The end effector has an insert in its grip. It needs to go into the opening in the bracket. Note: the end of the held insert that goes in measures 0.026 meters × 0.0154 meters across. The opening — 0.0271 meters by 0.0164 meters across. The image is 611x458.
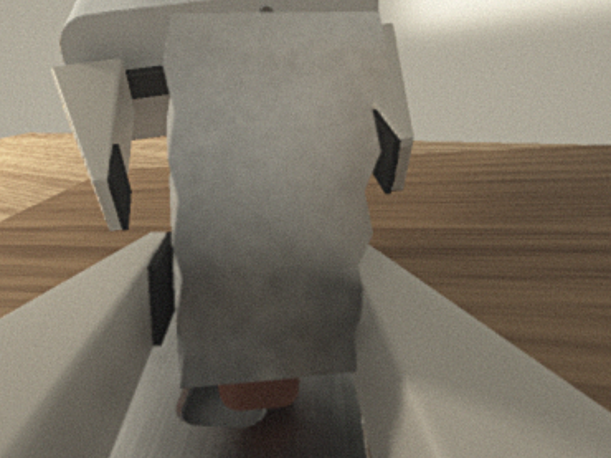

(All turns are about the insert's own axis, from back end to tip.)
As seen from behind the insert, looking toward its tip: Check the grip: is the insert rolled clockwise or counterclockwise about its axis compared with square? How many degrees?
13 degrees counterclockwise
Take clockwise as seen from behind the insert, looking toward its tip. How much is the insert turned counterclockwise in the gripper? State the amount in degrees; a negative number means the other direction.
+13
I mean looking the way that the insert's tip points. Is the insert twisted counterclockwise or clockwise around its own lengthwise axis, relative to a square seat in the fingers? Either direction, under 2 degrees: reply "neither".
Counterclockwise
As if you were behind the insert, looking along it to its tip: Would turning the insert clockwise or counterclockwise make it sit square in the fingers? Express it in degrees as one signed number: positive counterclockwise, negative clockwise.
-13
